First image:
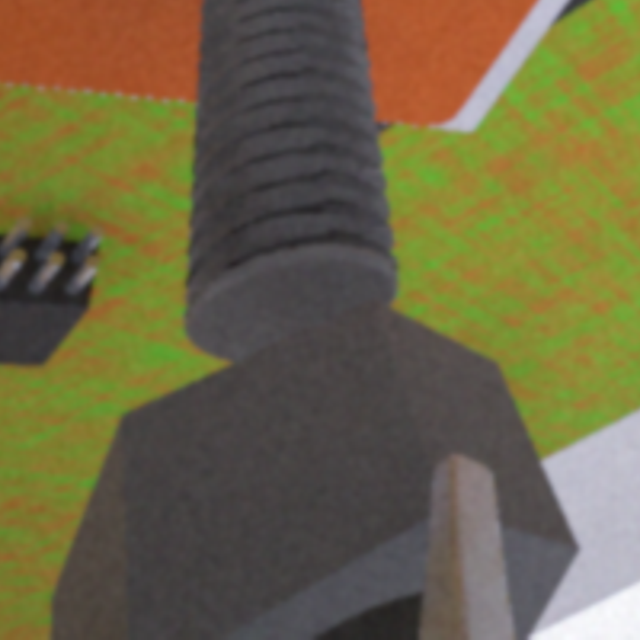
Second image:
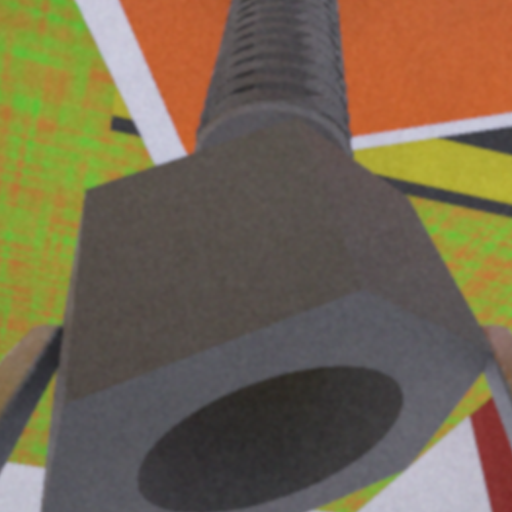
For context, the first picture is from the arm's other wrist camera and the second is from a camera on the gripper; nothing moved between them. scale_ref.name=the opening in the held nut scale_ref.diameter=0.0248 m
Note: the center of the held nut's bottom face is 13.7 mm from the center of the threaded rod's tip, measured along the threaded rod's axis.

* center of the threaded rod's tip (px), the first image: (296, 313)
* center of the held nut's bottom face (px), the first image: (296, 464)
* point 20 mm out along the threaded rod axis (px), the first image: (304, 524)
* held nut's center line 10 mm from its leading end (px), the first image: (317, 568)
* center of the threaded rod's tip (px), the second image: (272, 168)
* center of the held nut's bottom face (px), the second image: (241, 257)
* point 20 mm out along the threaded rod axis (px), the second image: (262, 298)
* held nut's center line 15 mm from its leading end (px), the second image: (266, 384)
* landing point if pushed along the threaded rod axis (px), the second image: (251, 175)
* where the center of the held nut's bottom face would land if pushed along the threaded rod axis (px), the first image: (291, 328)
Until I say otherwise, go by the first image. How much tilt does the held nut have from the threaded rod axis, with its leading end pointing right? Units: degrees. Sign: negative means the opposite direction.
-9
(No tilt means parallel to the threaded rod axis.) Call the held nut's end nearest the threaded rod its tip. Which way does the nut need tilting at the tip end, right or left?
Right
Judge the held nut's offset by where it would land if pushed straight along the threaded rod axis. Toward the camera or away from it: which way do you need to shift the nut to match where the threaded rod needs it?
Toward
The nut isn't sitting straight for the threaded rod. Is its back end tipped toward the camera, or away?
Toward
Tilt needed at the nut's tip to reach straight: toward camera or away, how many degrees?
Toward, 13°
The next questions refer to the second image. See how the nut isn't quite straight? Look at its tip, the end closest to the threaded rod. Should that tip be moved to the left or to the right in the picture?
Right
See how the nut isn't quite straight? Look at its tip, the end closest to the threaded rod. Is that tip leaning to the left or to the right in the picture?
Left
